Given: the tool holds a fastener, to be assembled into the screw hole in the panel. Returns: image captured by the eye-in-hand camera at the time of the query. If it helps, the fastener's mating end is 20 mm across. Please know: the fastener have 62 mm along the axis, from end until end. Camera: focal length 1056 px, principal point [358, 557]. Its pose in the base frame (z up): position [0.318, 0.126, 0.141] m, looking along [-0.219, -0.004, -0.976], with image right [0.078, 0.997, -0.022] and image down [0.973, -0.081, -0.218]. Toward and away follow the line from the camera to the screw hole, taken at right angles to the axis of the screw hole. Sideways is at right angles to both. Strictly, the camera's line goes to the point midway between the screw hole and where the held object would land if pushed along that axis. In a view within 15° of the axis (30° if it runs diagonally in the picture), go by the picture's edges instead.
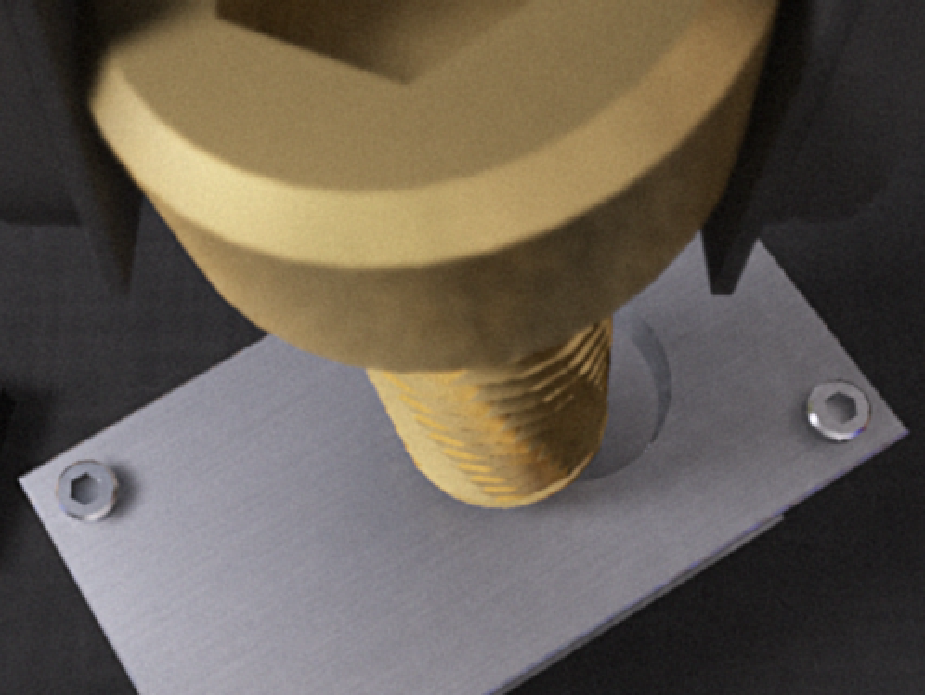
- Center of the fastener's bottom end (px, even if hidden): [503, 413]
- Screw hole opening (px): [564, 381]
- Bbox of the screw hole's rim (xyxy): [459, 284, 671, 482]
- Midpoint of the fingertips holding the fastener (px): [416, 164]
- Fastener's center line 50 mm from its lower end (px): [436, 79]
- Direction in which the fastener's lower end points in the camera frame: [0.20, 0.21, 0.96]
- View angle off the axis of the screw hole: 24 degrees
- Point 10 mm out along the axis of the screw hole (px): [582, 339]
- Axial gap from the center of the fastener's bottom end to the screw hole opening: 4 mm
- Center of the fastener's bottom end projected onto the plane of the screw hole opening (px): [498, 428]

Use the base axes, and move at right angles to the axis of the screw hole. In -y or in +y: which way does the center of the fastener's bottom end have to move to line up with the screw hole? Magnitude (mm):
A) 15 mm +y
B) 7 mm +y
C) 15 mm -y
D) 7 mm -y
B

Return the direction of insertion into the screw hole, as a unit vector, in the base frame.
[0.00, 0.00, -1.00]

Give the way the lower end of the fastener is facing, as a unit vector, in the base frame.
[0.01, 0.18, -0.98]

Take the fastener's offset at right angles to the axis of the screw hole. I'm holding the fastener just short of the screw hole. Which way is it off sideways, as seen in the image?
Left.

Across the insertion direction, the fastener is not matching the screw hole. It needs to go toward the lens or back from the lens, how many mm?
Back from the lens, 7 mm.

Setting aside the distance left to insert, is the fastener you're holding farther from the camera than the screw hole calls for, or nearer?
Nearer

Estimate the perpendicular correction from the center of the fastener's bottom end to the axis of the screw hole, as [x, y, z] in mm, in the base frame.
[-4.5, 7.3, 0.0]

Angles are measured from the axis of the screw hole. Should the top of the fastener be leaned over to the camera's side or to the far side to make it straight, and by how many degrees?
To the far side, 4 degrees.

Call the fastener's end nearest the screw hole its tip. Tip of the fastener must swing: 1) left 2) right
1

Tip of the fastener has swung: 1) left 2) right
2
